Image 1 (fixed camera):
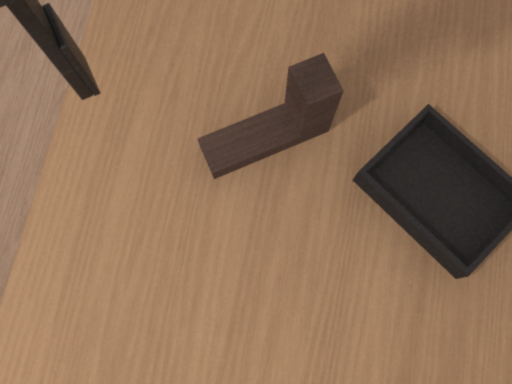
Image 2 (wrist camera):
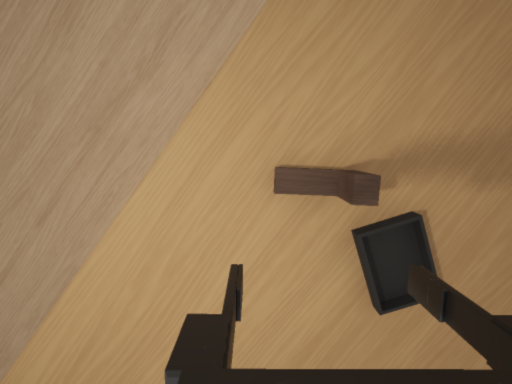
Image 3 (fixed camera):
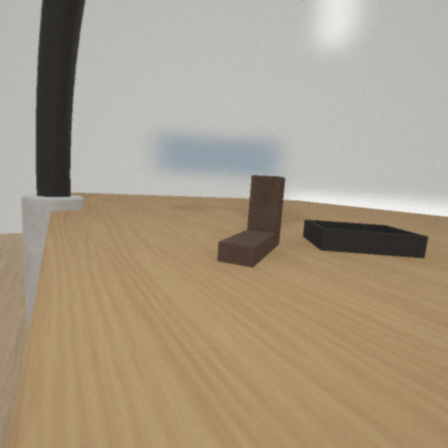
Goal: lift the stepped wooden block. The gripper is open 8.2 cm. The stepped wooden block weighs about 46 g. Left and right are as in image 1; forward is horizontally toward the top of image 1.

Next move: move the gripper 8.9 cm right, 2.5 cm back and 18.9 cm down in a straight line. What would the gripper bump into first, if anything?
Nothing
